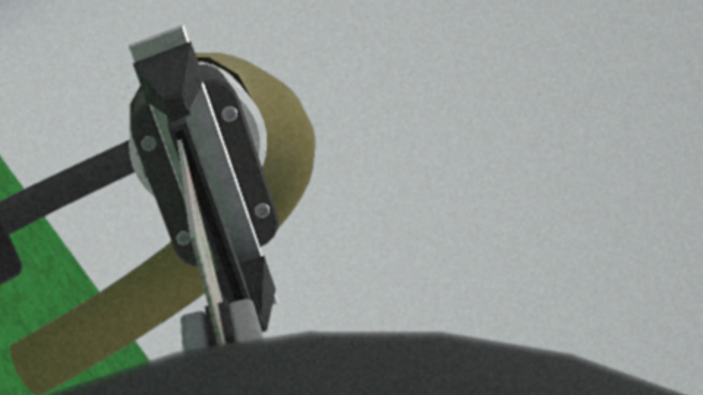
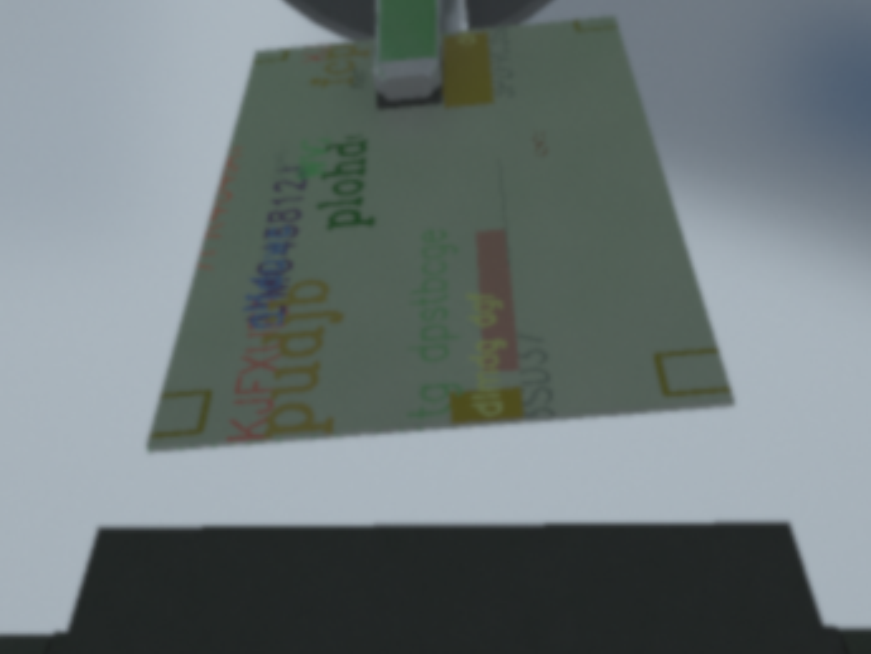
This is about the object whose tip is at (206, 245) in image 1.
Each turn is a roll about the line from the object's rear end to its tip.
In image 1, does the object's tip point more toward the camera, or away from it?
Away
